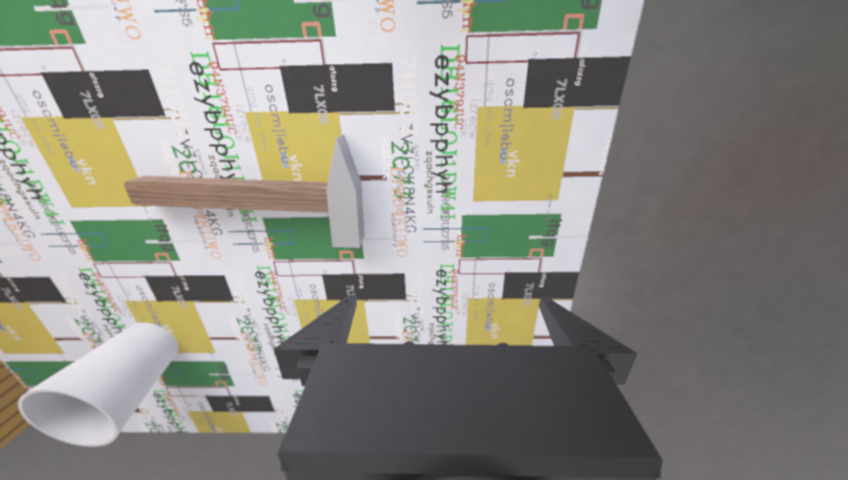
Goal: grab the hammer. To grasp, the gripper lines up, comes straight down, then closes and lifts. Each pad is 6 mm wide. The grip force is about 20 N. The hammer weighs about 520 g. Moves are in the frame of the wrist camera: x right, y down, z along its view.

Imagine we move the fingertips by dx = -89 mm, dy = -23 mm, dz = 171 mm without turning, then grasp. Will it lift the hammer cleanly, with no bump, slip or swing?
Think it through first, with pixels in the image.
Open fingertips: [308, 247] and [397, 248]
Their height above the table: 8 mm
Way in: clear.
Between the pads: nothing. They close 8 mm to the side of it.
Answer: No.
